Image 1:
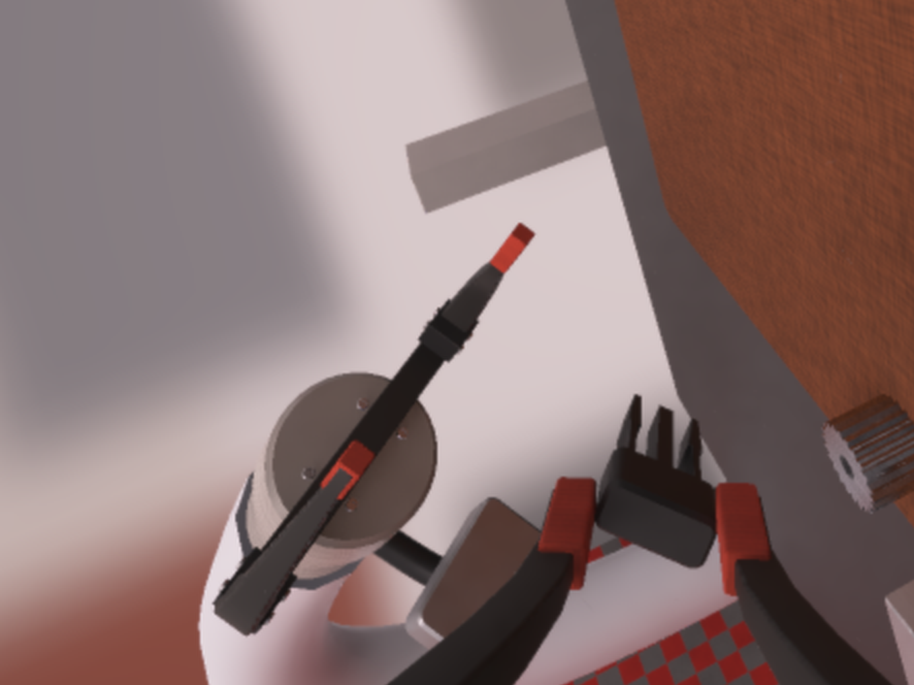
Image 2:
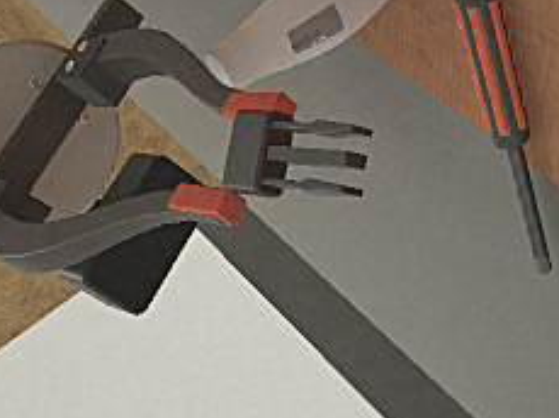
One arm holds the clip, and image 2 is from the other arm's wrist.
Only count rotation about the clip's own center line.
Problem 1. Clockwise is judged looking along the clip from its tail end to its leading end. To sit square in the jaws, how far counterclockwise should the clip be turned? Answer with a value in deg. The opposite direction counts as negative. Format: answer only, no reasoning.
22
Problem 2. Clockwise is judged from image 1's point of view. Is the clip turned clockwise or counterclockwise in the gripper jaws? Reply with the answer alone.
Clockwise
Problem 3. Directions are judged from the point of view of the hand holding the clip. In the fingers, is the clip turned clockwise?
Yes
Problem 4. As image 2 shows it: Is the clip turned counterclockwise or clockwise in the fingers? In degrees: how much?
Counterclockwise, 22 deg
